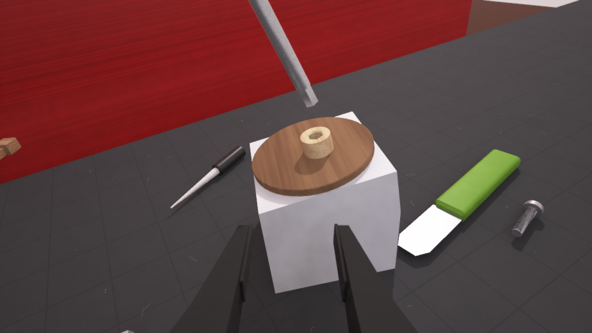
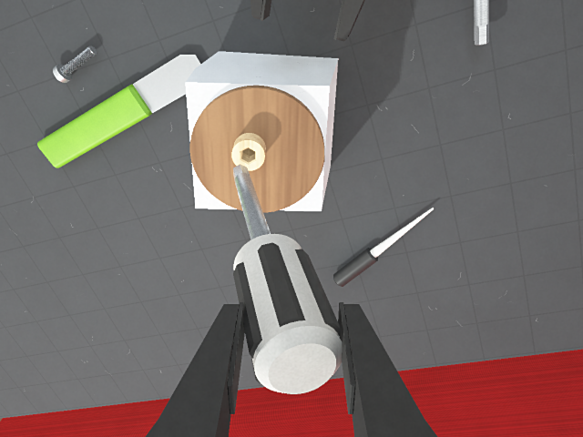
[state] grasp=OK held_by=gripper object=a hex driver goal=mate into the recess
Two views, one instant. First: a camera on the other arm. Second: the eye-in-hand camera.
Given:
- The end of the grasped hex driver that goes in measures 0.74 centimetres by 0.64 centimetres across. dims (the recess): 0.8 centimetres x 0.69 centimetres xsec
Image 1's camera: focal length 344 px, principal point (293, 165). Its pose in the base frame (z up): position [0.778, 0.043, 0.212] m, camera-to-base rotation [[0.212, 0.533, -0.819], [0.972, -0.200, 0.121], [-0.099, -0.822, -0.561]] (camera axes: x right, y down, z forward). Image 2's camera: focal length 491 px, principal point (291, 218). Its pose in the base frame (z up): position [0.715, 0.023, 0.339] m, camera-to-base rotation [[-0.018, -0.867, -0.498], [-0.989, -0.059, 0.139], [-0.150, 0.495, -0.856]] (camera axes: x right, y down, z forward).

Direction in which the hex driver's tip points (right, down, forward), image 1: [0.45, 0.70, 0.55]
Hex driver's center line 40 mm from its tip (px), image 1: (273, 30)
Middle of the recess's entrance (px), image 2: (248, 155)
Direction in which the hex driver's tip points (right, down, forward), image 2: [-0.22, -0.50, 0.84]
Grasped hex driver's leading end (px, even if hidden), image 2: (240, 170)
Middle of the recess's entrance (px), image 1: (315, 134)
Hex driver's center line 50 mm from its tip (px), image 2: (257, 227)
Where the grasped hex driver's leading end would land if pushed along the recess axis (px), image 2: (243, 155)
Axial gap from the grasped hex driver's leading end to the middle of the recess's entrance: 0.0180 m
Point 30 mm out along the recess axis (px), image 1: (302, 82)
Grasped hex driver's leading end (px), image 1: (312, 103)
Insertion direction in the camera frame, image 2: [0.00, -0.50, 0.86]

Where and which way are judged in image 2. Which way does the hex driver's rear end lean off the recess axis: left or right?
Right
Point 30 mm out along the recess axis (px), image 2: (243, 182)
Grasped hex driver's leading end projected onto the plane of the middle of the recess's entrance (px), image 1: (319, 133)

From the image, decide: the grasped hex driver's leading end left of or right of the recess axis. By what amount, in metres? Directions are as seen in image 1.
Right, 0.0024 m
